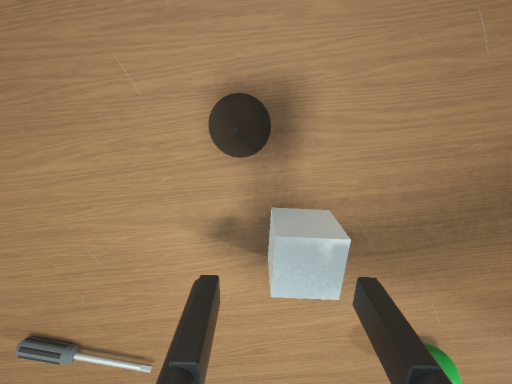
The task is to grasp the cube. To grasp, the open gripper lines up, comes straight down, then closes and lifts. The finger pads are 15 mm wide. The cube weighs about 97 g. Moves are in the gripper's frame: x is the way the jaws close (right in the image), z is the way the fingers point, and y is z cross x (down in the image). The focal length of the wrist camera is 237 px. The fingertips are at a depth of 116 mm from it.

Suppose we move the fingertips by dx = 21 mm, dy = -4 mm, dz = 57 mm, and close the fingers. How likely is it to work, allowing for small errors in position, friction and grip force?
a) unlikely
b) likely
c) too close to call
b
